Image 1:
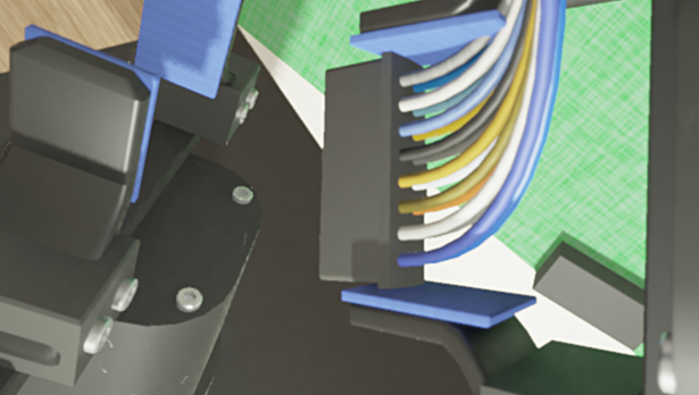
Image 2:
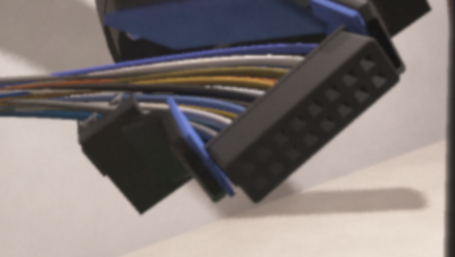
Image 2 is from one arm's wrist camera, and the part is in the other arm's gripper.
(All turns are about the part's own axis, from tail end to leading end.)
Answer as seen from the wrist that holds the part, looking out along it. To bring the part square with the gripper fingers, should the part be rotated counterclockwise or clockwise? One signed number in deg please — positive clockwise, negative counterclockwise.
-5
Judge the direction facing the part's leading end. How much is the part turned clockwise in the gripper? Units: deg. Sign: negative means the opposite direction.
-5
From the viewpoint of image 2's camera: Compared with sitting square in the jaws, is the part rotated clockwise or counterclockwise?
Counterclockwise
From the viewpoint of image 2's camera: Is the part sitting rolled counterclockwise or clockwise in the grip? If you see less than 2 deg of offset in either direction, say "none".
Counterclockwise
